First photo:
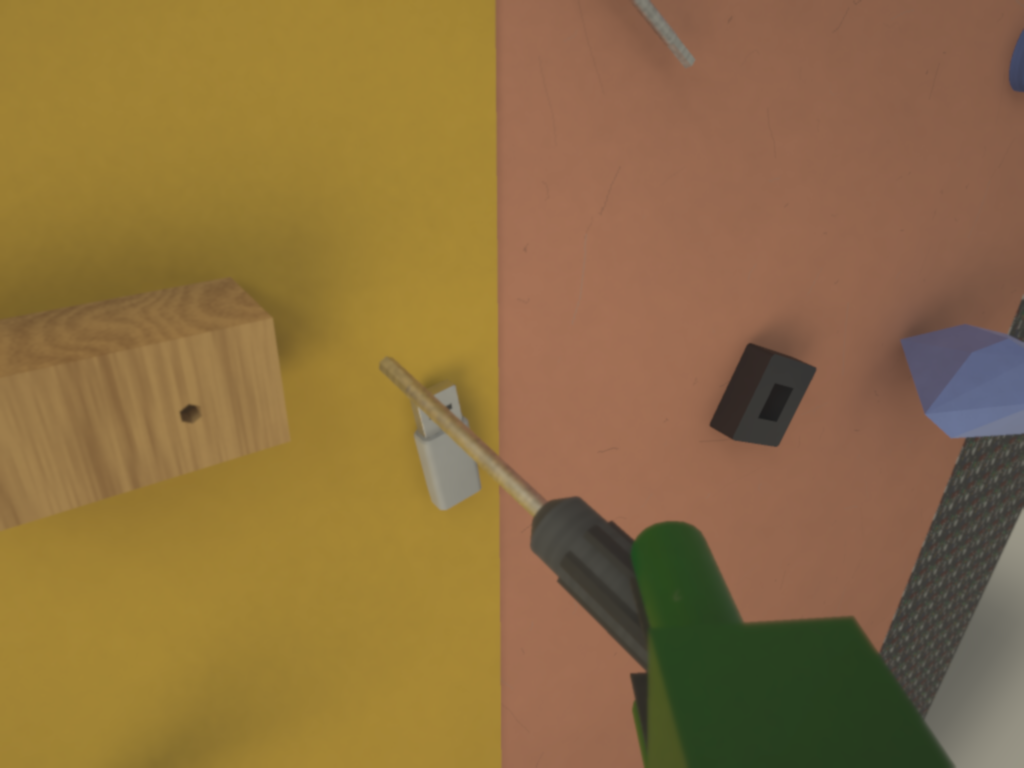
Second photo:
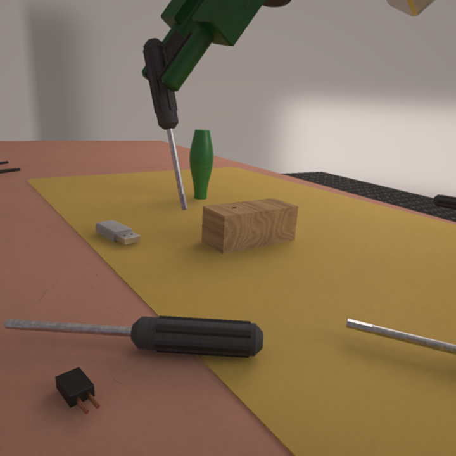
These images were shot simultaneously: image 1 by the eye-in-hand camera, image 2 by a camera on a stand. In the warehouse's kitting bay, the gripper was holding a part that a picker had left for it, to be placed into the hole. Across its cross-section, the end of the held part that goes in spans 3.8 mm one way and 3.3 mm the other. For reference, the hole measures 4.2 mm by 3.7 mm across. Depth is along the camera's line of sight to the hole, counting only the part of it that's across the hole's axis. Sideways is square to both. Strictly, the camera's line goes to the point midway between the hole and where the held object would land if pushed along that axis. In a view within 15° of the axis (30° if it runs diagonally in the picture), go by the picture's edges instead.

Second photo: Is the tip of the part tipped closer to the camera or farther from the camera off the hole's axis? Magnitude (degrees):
Closer, 7°

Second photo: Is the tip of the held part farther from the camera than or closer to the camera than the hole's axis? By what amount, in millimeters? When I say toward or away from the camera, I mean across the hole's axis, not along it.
Closer, 21 mm

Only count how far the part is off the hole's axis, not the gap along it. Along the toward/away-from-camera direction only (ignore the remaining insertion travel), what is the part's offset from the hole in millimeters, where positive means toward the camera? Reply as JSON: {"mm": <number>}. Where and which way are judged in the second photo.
{"mm": 21}

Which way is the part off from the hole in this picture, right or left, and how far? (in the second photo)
Left, 32 mm

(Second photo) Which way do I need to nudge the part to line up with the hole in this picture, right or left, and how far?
Right, 32 mm
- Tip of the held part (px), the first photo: (385, 362)
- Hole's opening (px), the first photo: (190, 413)
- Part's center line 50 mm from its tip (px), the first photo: (547, 515)
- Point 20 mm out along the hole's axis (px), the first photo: (223, 465)
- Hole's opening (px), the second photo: (234, 207)
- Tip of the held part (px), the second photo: (184, 209)
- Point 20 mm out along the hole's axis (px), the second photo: (235, 178)
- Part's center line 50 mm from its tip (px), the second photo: (169, 128)
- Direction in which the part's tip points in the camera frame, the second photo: [0.16, 0.97, 0.19]
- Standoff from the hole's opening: 3 mm
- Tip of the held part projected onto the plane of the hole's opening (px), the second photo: (184, 214)
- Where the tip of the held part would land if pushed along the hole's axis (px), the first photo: (379, 357)
